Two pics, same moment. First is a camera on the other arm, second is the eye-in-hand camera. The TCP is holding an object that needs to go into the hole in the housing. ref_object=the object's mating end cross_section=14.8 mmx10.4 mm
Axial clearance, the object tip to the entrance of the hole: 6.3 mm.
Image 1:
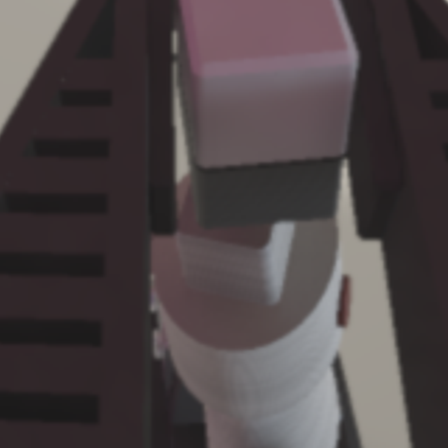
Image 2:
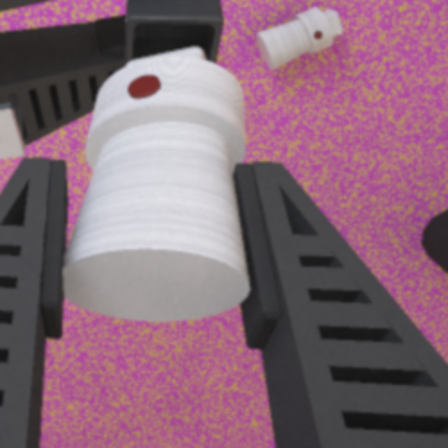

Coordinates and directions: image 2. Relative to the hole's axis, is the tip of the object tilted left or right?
Right

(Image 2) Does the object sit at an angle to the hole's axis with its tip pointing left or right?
Right

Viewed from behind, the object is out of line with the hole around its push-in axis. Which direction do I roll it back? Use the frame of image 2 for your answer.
Clockwise

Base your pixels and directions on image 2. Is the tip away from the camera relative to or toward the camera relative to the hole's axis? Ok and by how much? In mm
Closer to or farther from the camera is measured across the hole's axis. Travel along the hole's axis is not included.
Away, 1.7 mm

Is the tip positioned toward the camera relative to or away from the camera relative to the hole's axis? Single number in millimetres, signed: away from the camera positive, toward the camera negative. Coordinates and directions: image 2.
1.7

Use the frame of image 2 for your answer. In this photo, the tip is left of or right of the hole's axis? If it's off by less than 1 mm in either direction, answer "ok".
ok

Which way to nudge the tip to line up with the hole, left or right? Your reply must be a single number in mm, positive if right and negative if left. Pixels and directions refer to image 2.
0.7

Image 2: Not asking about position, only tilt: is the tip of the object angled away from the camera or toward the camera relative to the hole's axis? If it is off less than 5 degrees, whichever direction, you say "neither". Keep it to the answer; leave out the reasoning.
Away

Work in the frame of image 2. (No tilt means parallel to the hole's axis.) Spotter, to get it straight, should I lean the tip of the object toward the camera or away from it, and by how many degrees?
Toward the camera, 6.4°

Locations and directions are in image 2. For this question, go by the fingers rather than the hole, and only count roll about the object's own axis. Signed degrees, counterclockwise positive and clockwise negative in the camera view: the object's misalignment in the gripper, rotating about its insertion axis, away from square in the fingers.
21.4°

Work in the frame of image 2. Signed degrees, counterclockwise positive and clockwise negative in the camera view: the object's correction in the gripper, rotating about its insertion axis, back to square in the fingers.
-21.4°
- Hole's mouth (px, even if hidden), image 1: (251, 145)
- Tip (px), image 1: (235, 185)
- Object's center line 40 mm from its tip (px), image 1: (269, 391)
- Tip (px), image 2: (170, 74)
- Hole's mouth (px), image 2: (172, 45)
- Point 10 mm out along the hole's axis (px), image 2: (174, 81)
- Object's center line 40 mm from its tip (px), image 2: (151, 245)
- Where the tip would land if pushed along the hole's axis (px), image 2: (169, 52)
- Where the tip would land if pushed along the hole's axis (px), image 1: (235, 150)

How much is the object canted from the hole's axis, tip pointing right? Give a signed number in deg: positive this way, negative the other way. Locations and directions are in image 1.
-6.7
